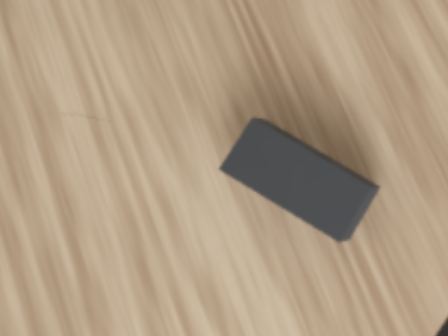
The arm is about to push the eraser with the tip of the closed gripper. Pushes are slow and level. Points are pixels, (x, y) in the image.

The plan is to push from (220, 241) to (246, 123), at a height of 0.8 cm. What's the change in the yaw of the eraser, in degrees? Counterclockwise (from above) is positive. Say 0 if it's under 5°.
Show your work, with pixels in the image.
In the image, it goes mostly up.
The center of mass is at (300, 178).
The push's line passes left of the center of mass.
Pushing up, left of the center of mass, turns it clockwise.
Answer: -37
